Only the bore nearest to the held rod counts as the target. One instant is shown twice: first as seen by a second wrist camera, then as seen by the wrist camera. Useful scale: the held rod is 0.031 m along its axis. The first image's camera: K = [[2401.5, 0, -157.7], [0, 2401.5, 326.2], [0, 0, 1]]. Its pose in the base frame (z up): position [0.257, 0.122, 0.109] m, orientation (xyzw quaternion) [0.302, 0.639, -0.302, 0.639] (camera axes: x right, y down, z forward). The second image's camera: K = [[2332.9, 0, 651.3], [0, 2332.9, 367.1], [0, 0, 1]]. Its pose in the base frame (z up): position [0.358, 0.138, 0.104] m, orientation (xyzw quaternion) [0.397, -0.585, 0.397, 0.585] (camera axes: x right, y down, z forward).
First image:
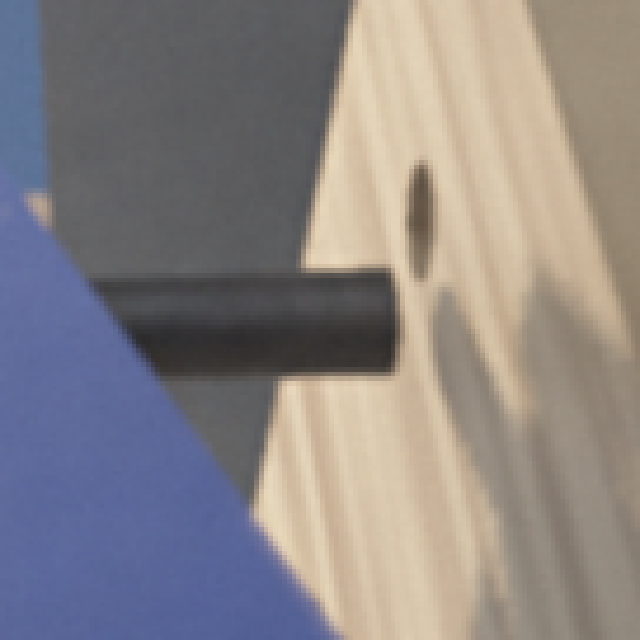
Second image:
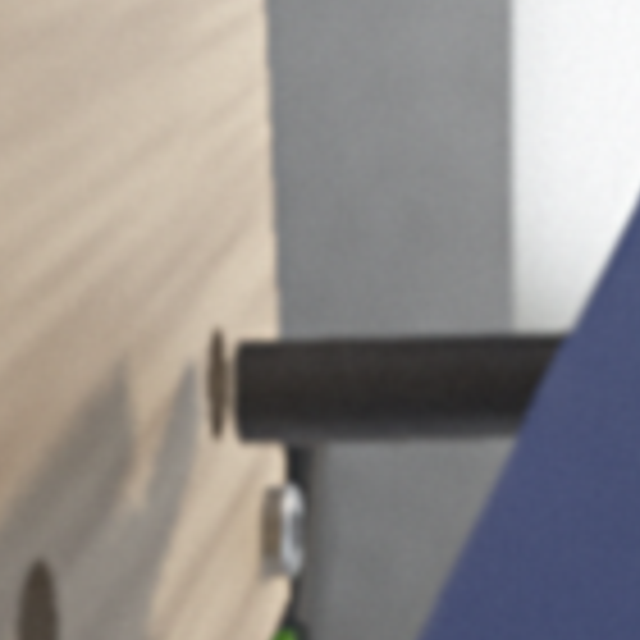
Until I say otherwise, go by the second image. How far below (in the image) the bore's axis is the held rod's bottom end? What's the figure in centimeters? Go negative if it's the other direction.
0.04
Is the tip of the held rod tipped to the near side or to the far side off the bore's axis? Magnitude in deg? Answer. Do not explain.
Far side, 1°
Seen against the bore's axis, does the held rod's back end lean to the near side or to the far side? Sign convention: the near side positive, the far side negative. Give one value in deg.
1
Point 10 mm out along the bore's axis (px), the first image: (185, 221)
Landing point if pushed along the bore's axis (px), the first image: (436, 321)
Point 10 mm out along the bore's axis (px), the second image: (439, 384)
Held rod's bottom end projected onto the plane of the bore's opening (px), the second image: (195, 393)
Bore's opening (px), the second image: (217, 384)
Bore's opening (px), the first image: (420, 221)
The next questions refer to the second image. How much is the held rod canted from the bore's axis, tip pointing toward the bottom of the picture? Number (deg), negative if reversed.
2
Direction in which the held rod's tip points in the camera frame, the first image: [1.00, -0.03, -0.02]
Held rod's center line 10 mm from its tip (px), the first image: (147, 328)
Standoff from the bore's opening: 0.19 cm
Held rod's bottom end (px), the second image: (240, 393)
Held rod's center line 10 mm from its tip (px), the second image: (473, 386)
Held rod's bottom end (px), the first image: (389, 321)
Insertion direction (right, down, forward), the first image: [1.00, 0.00, 0.00]
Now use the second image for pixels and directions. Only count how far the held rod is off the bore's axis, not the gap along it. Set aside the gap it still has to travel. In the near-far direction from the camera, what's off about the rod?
It's too near the camera.
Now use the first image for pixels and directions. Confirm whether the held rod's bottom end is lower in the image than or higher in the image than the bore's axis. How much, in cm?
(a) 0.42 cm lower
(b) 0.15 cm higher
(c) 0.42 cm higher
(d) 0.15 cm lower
a
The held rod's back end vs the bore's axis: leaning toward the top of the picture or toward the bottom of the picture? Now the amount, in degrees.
Down, 1°
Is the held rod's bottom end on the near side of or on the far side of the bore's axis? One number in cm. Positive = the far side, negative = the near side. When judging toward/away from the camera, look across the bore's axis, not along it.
-0.29
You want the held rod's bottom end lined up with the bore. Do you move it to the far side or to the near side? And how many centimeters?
Far side, 0.29 cm
